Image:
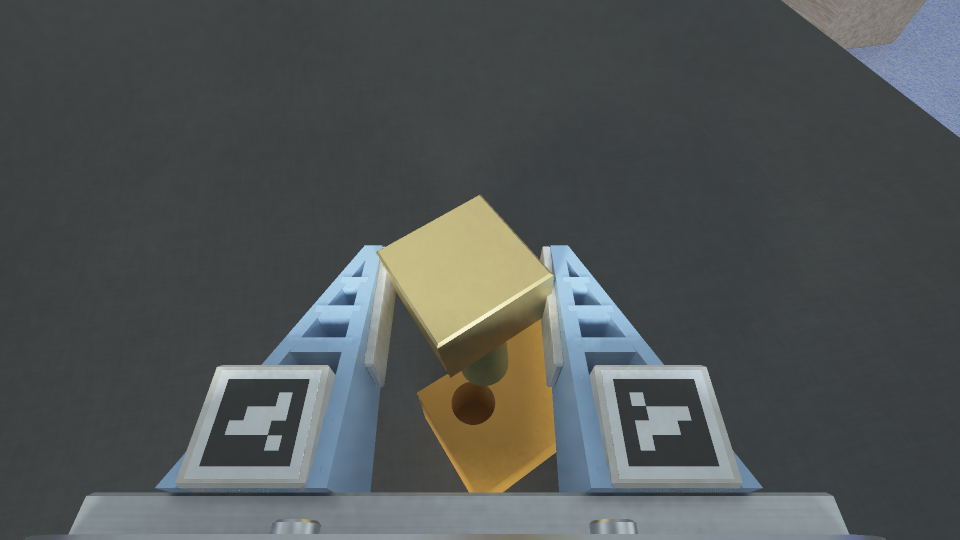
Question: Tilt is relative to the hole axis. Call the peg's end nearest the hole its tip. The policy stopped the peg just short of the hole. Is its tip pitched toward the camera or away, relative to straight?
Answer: Its tip is pitched away from the camera.
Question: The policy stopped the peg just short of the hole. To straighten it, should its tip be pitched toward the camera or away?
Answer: Its tip should be pitched toward the camera.
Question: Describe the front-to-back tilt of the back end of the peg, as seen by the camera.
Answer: Leaning toward the camera
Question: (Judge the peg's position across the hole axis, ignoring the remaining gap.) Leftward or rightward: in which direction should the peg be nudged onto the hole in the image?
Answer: Leftward
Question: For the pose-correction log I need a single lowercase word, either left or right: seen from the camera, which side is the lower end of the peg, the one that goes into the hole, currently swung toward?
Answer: right
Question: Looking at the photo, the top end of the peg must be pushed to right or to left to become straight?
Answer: right
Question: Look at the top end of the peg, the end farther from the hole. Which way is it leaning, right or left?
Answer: Left
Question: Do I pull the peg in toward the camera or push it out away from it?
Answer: Pull it in toward the camera, 4.1 mm.
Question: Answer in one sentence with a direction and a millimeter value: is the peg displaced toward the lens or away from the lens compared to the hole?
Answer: It is displaced 4.1 mm away from the lens.
